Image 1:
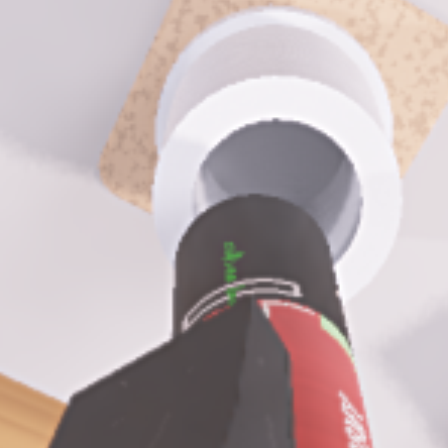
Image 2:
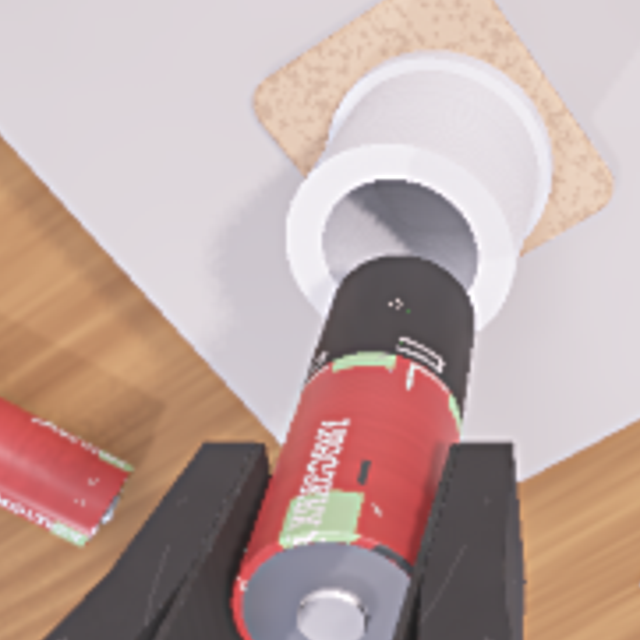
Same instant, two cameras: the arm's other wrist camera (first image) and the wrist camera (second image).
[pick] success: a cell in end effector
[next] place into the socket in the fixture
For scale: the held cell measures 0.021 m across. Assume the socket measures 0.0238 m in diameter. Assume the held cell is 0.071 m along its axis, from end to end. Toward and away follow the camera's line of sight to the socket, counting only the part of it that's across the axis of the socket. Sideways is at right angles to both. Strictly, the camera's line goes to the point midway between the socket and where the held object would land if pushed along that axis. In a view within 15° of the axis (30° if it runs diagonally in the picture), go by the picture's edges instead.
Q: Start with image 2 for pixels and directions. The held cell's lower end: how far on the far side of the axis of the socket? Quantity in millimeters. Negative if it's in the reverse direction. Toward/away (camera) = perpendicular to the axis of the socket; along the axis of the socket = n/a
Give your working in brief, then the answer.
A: Image 2: leading end at (404, 318), socket at (400, 252)
Image 1: leading end at (253, 269), socket at (277, 206)
Let g be the gap along the axis, d the offset away from image 2's camera, and s the offset to the right in image 2
s ≈ 4.3 mm
In image 2 it looks 8.7 mm out along the axis: 0.45 g + 0.89 d - 0.02 s = 8.7
In image 1 it looks -3.5 mm across the axis (right is positive): -1.0 d + 0.01 s = -3.5
Solving: g = 12.5 mm, d = 3.5 mm
Answer: 3.5
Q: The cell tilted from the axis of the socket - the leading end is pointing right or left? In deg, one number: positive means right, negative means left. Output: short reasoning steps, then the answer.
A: Leading end at (404, 318)
50 mm back along its center line: (358, 508)
If it were straight, that would be at (325, 509)
The difference has a component of 30.5 px right
At about 8.71 px/mm, that's 30.5 / 8.71 = 3.5 mm
Its back end leans asin(3.5 / 50) = 4° that way, so its leading end points left
Answer: -4
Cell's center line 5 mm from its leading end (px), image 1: (254, 286)
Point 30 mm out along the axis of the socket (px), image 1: (280, 286)
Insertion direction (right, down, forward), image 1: [0.00, -0.54, 0.84]
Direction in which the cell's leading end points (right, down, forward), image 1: [-0.04, -0.59, 0.81]
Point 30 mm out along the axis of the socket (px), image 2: (358, 343)
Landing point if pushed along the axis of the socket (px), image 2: (418, 282)
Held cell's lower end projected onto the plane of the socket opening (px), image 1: (253, 238)
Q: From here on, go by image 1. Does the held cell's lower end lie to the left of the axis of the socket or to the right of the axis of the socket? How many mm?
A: Left, 3.4 mm
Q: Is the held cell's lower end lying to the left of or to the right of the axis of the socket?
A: Left
